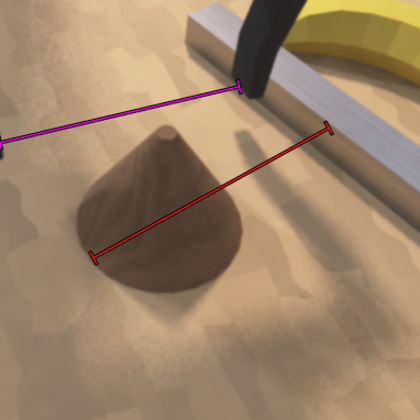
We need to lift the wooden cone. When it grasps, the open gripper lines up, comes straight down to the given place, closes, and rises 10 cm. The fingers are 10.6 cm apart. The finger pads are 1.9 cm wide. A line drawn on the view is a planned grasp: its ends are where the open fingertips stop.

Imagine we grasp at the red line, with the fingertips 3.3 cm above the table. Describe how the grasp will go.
A finger catches its edge, and pushes it aside.
